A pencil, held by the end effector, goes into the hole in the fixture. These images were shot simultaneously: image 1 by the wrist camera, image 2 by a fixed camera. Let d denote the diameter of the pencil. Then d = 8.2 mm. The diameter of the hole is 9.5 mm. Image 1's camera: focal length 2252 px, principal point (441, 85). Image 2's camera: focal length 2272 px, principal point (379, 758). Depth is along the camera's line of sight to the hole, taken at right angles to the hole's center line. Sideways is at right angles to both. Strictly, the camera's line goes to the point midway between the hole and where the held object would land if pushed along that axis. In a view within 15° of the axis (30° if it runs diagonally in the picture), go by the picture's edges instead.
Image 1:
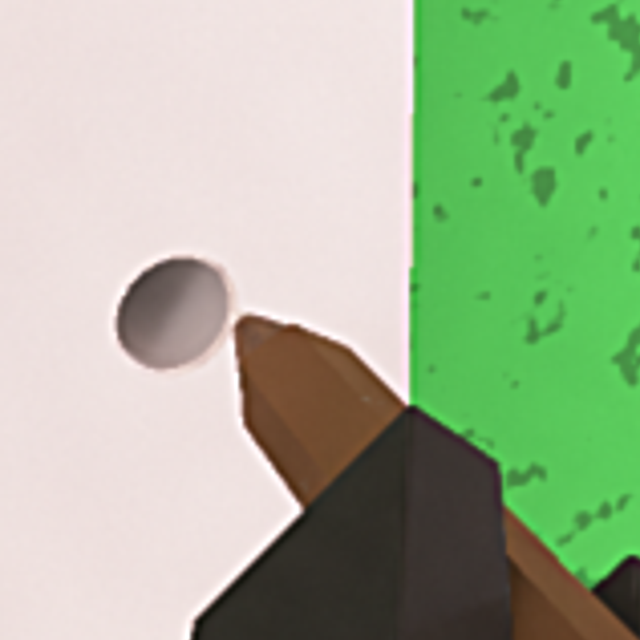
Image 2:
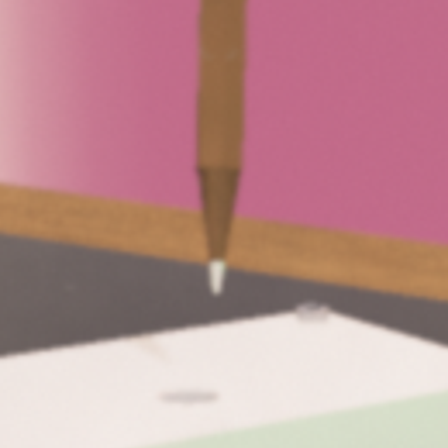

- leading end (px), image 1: (236, 315)
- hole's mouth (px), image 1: (175, 316)
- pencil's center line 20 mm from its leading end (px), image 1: (299, 390)
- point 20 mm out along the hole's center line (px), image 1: (287, 425)
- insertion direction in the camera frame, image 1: [-0.49, -0.30, 0.82]
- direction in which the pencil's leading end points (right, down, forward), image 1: [-0.28, -0.14, 0.95]
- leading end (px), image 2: (216, 292)
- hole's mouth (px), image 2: (187, 395)
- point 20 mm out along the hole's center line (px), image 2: (185, 269)
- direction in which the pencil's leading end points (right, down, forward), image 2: [-0.03, 0.99, 0.12]
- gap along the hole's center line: 15.4 mm
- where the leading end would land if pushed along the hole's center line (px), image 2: (217, 387)
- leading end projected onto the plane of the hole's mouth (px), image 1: (153, 238)
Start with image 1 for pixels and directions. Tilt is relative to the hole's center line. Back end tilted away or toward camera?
toward
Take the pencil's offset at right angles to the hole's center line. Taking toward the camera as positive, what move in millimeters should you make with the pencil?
-6.4 mm
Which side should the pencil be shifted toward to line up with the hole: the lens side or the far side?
the far side
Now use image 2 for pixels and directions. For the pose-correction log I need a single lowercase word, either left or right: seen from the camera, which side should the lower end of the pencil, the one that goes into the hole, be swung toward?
right
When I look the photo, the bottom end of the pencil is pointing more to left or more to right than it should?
left
